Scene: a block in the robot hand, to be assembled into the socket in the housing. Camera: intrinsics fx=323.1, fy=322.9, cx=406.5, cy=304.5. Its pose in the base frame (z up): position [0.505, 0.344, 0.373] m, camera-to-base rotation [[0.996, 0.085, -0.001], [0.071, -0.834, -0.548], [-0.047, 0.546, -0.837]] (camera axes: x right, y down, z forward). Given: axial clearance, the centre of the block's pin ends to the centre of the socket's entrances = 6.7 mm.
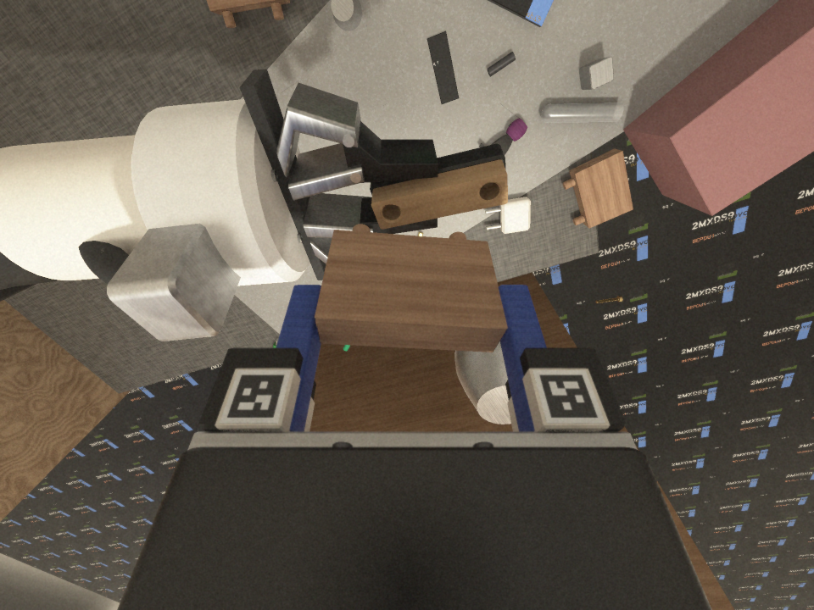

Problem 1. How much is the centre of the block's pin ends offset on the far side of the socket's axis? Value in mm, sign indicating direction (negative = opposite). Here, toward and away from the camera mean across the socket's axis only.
10.6

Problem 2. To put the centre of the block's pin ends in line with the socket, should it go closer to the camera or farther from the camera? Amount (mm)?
10.6 mm closer

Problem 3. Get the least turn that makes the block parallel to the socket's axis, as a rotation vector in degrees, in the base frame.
[0, 0, 0]

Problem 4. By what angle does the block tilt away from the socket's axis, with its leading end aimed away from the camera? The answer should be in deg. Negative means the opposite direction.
0

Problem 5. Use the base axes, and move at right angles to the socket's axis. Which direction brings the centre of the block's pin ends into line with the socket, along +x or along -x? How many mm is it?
12.3 mm +x

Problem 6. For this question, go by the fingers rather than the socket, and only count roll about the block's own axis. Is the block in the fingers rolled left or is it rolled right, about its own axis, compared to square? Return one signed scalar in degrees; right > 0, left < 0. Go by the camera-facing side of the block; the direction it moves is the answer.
6

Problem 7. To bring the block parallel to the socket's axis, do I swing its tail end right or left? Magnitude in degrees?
0°

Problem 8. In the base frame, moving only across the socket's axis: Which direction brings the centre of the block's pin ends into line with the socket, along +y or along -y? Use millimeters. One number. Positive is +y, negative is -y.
12.1

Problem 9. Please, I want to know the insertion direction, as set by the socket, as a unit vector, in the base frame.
[-0.07, 0.31, -0.95]

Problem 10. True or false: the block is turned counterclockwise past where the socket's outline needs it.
False

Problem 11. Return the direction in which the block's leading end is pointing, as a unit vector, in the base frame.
[-0.07, 0.31, -0.95]

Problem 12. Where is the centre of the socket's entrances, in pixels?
(439, 203)

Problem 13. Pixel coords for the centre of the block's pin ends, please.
(409, 234)

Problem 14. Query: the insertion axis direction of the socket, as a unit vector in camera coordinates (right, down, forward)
[0.00, -0.78, 0.62]

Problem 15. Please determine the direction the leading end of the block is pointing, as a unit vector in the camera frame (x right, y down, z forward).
[0.00, -0.78, 0.62]

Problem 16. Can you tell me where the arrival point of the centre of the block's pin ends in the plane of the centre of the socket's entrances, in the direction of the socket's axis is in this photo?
(409, 225)
